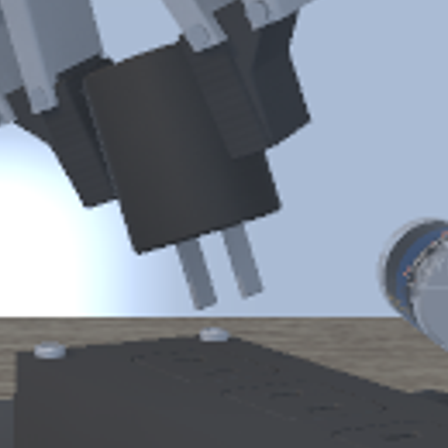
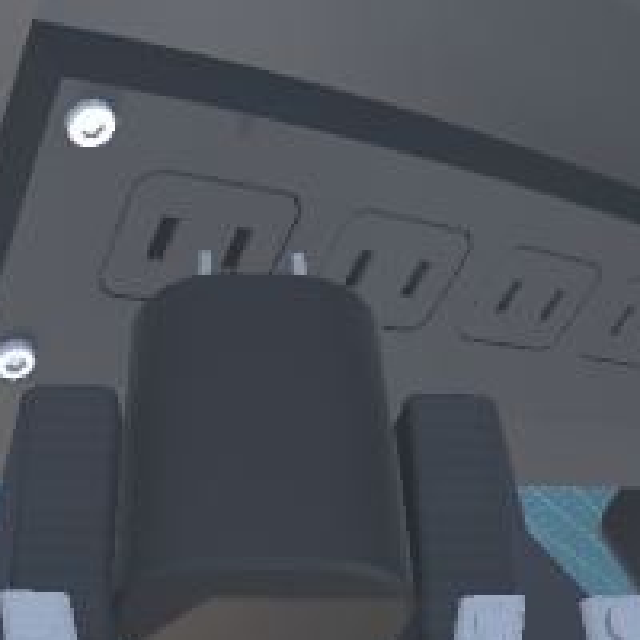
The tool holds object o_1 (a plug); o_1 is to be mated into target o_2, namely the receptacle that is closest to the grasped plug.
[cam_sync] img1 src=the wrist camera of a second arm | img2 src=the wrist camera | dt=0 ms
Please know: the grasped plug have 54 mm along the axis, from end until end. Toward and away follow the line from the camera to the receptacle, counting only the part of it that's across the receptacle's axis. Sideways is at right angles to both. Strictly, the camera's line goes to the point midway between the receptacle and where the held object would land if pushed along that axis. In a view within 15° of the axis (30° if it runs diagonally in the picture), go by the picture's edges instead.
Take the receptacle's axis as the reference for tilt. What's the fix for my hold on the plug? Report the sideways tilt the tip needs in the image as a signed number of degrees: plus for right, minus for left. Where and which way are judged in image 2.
-20°

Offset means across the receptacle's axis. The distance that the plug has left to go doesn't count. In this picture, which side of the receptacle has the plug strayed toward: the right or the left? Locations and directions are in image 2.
It has strayed toward the right.

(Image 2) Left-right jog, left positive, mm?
5 mm

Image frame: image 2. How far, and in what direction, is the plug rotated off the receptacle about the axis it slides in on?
22 degrees counterclockwise

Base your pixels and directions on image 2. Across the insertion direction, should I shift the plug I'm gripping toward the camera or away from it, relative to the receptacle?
I should shift it away from the camera.

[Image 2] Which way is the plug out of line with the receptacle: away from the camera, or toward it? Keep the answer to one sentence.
It is out of line toward the camera.
